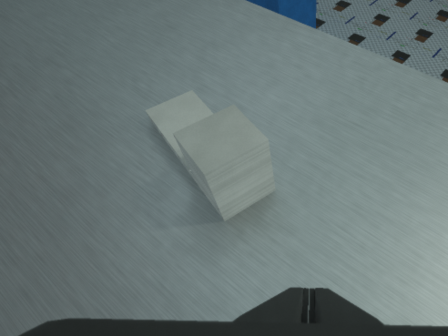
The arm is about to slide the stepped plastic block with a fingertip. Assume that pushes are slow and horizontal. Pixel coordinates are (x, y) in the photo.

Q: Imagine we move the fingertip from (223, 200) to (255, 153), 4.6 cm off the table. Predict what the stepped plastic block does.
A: It slides, and turns counterclockwise by about 10° (seen from above).
